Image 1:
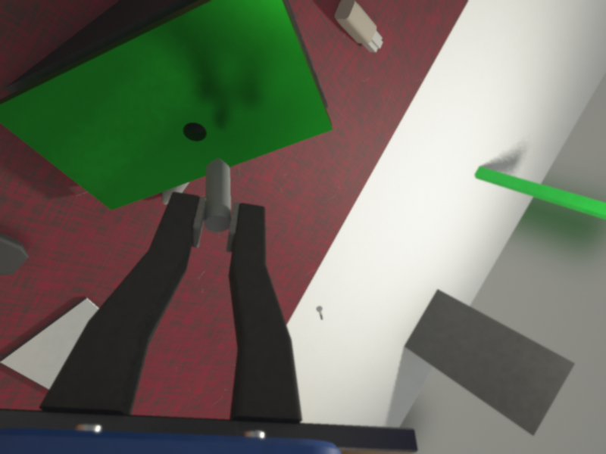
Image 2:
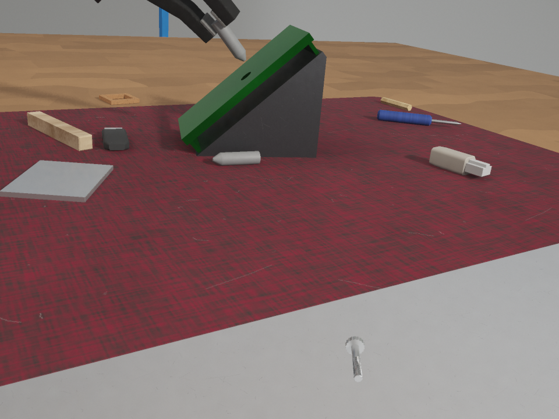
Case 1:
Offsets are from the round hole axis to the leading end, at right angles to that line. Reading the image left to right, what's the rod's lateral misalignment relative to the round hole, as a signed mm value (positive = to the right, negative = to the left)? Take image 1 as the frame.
+11 mm
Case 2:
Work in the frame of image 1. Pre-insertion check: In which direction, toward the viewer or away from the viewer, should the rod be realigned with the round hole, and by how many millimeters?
Toward the viewer, 3 mm
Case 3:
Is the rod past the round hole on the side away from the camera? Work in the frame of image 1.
Yes
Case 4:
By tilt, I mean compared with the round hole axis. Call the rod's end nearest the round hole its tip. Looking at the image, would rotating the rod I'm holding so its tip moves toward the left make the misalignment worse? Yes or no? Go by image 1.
Yes
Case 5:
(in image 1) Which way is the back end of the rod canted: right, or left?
It's canted right.
